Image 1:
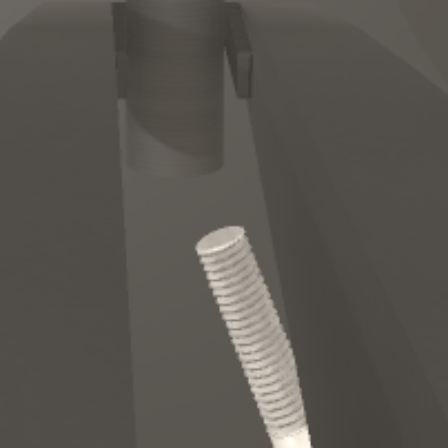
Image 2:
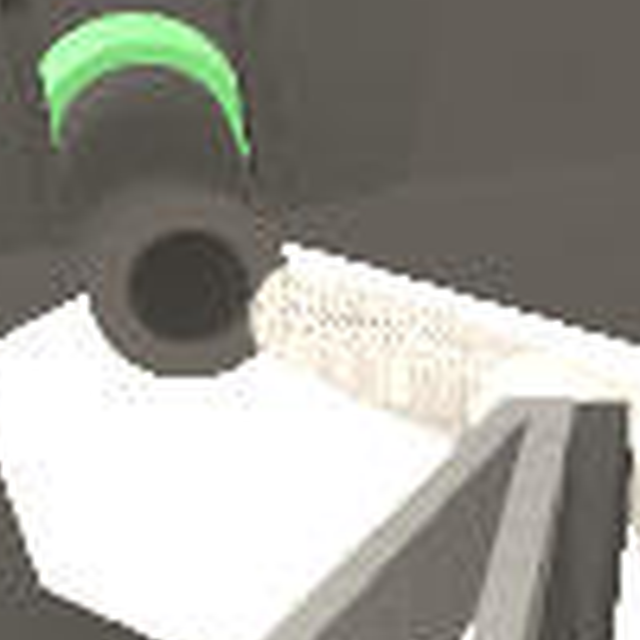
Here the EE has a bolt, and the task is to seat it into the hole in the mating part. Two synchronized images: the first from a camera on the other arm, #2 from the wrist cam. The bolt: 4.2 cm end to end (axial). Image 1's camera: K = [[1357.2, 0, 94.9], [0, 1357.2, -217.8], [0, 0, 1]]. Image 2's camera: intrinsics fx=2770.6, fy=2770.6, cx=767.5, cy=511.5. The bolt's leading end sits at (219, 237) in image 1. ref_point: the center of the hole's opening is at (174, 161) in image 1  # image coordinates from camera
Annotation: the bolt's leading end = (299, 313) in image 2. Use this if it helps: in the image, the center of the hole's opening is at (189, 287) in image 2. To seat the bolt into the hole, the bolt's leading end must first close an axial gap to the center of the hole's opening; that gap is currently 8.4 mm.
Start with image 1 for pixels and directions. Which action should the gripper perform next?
Tilt the bolt's tail end 22° to the left, pivoting on its tip. Move the bolt 5 mm to the left. Then push it straight in.

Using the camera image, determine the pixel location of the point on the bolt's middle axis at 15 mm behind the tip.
(269, 363)

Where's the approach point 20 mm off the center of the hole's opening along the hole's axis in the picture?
(174, 337)

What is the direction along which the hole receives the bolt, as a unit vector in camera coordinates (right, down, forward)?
[0.00, -1.00, -0.03]

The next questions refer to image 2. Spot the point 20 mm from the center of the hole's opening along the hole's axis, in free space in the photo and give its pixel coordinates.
(232, 421)

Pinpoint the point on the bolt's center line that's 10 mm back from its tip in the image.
(396, 354)

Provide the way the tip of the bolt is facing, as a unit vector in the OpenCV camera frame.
[-0.62, -0.26, 0.75]

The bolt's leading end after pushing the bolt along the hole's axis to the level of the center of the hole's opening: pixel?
(278, 262)

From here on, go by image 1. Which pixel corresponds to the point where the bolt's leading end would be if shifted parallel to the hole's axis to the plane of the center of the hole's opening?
(219, 163)

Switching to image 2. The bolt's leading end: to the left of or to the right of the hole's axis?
Right

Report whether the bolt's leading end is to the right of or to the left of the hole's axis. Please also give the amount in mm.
5 mm right
